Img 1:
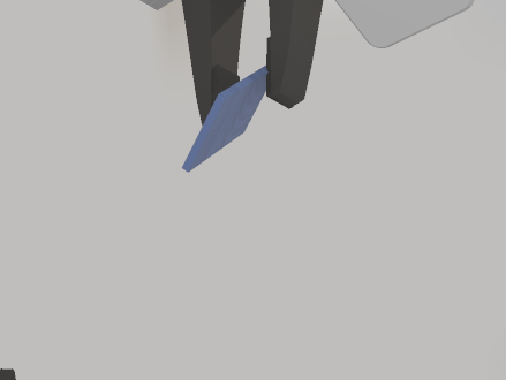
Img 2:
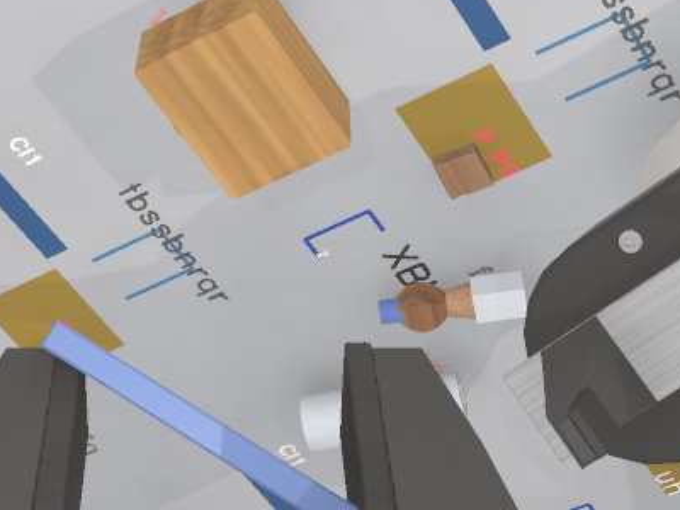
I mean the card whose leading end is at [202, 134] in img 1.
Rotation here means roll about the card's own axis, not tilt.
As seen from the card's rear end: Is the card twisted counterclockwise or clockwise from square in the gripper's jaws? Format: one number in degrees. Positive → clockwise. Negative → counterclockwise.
31
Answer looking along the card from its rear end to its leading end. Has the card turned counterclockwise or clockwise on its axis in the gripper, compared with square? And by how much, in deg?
Clockwise, 31°
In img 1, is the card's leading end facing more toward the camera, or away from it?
Toward
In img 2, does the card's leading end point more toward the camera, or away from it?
Away
